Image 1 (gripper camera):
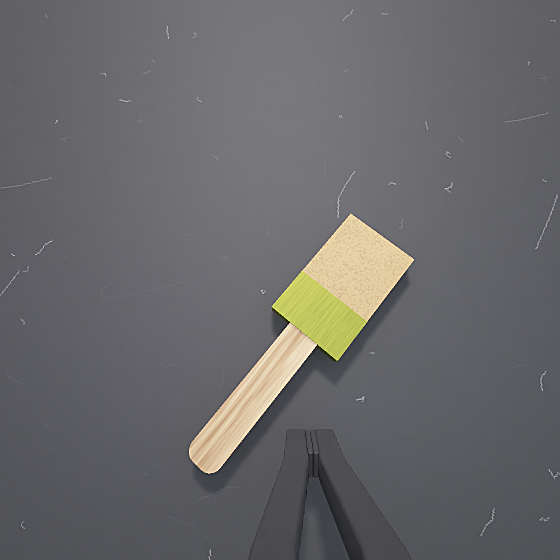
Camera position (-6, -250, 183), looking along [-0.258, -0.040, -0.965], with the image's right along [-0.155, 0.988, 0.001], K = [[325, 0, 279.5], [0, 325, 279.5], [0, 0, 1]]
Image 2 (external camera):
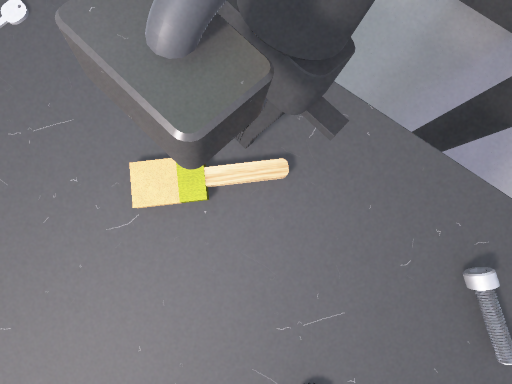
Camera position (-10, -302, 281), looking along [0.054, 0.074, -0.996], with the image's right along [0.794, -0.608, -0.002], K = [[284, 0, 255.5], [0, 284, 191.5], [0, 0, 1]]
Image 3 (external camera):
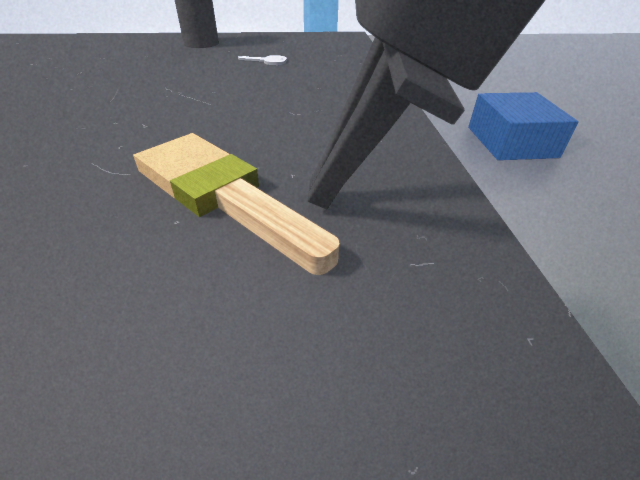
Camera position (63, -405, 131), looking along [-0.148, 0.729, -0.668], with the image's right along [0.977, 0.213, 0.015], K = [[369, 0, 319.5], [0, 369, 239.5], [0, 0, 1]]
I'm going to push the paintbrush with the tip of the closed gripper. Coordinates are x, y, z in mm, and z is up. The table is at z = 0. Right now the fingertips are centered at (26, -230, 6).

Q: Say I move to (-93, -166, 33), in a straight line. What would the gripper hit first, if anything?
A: Nothing

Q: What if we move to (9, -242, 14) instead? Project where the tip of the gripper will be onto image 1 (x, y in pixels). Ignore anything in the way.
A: (291, 402)

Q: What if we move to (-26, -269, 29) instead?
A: (245, 318)
